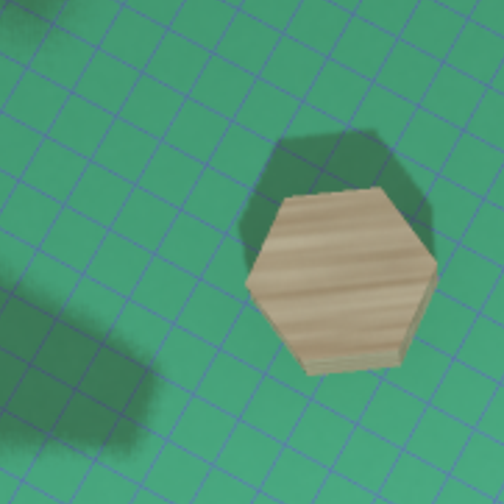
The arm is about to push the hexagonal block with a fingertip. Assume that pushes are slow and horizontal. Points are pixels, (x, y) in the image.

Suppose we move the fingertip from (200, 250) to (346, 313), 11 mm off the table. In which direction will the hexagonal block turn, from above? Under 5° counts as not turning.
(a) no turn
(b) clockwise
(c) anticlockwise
c

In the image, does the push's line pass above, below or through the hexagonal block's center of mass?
Below it

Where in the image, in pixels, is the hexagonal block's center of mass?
(343, 283)

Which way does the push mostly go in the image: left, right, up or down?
right
